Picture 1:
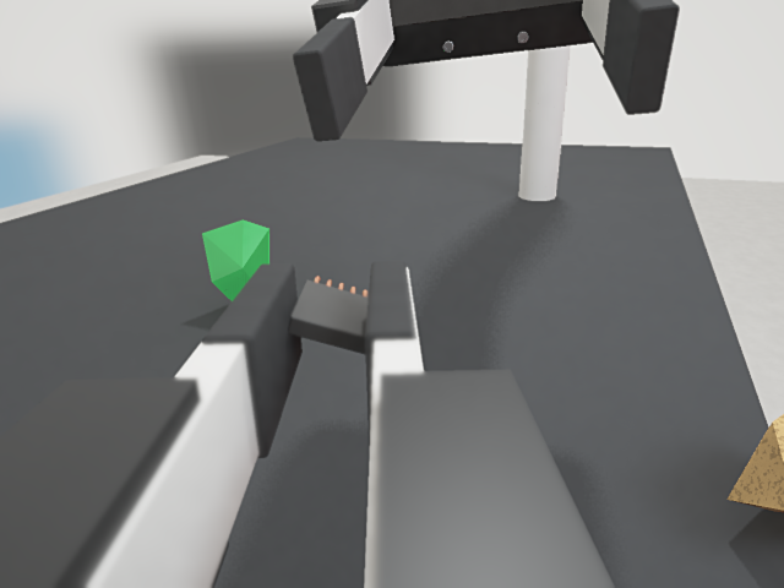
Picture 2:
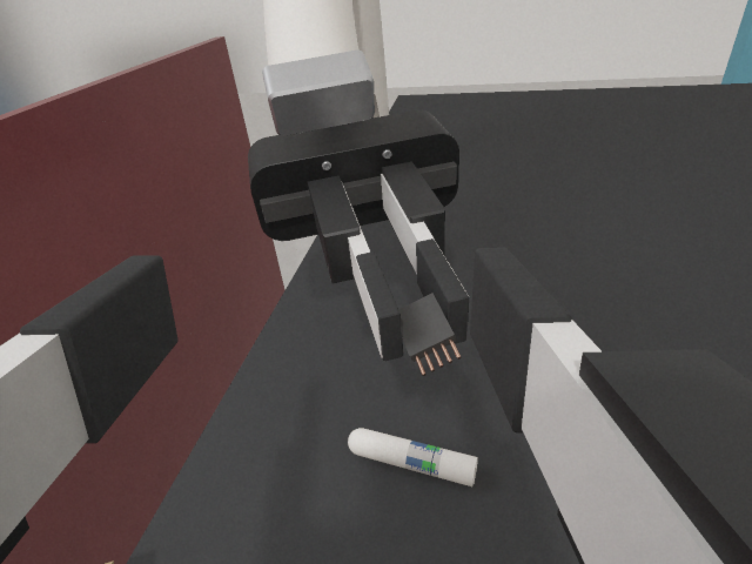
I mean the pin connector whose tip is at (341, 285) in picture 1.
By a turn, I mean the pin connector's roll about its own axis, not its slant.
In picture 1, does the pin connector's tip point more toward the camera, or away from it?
away
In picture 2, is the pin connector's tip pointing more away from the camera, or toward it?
toward
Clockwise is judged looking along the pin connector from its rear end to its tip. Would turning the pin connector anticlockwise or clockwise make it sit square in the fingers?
anticlockwise
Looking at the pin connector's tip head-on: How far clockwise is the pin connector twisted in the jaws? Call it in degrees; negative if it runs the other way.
-18.7
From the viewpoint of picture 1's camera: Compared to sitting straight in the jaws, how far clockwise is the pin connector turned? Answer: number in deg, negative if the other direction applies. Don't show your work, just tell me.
18.7
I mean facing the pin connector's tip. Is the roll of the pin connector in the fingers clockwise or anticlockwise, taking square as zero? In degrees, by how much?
anticlockwise, 18.7 degrees
